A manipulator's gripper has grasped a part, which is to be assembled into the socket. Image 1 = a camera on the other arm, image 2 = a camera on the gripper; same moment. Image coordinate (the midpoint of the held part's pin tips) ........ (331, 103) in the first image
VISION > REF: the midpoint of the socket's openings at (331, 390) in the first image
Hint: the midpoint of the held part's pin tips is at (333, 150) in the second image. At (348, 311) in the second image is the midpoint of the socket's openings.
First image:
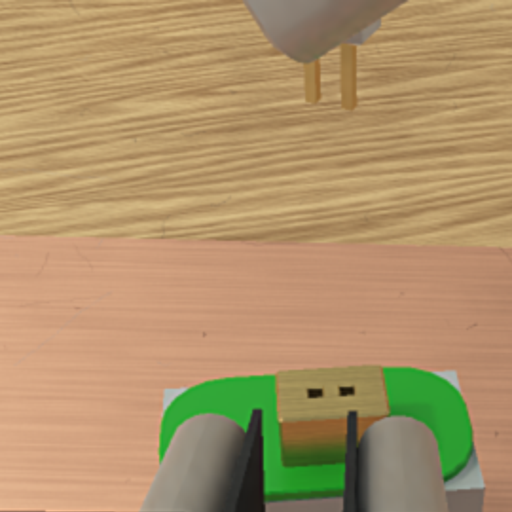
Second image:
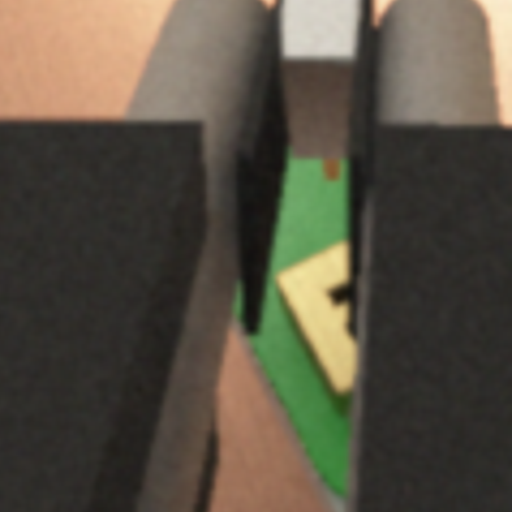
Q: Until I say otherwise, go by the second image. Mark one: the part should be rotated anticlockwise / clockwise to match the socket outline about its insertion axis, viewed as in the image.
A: anticlockwise

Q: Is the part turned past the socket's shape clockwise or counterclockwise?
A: clockwise

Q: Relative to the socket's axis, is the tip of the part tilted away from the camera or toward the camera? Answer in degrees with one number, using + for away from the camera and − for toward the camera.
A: 0

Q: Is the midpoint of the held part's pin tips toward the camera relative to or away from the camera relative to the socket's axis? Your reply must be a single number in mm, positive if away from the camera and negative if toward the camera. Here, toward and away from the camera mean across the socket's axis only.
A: -1.2

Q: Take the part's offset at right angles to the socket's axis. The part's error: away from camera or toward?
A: Toward the camera.

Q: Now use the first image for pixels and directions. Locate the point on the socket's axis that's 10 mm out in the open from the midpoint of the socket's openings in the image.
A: (329, 341)

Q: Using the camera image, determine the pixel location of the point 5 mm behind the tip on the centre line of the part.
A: (330, 65)

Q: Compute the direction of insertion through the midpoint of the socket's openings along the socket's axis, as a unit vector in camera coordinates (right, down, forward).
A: [0.01, 0.72, 0.69]

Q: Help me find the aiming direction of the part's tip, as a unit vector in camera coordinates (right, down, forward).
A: [0.01, 0.72, 0.69]

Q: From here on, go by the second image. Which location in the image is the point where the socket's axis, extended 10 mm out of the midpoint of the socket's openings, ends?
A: (346, 282)

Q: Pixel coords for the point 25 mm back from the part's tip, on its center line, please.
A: (322, 16)

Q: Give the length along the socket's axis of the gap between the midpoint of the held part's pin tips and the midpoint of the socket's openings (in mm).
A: 48.6 mm

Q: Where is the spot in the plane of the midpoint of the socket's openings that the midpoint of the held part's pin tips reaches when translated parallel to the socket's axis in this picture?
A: (348, 320)

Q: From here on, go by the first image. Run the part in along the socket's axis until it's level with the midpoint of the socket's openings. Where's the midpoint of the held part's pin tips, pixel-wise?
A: (338, 392)

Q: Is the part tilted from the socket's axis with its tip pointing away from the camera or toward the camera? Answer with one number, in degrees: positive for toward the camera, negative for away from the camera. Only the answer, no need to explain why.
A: 0
